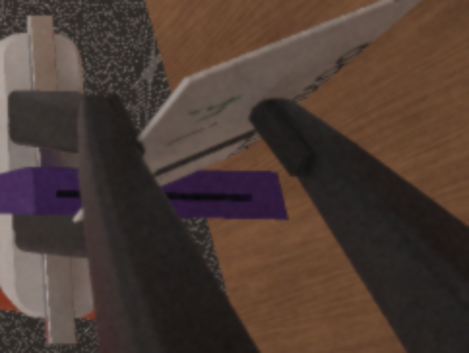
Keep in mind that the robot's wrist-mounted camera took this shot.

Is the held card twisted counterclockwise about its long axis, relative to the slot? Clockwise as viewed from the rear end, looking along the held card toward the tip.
Yes
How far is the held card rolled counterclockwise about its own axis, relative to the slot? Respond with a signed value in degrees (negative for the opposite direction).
+21
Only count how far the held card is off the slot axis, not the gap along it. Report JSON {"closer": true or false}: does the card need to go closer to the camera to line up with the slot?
{"closer": false}
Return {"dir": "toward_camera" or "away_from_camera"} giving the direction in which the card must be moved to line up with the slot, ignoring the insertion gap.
{"dir": "away_from_camera"}
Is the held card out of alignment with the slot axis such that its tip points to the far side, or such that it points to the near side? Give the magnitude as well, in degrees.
Far side, 2 degrees
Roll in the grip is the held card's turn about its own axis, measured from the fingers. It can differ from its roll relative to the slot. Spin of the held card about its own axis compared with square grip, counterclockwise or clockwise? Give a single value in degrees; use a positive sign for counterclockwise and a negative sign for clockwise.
+20
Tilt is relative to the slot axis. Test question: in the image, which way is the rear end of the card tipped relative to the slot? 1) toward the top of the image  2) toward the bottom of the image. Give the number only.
1
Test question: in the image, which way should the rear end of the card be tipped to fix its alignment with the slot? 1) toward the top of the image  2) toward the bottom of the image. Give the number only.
2
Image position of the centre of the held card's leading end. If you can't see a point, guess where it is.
(161, 184)
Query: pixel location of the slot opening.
(154, 195)
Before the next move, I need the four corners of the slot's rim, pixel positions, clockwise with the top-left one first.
(57, 190), (249, 193), (251, 201), (58, 197)
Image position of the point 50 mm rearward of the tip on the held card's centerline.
(235, 110)
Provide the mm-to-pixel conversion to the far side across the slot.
3.5
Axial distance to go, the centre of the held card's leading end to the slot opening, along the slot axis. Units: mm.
10 mm
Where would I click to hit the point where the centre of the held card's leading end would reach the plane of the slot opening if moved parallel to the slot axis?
(147, 185)
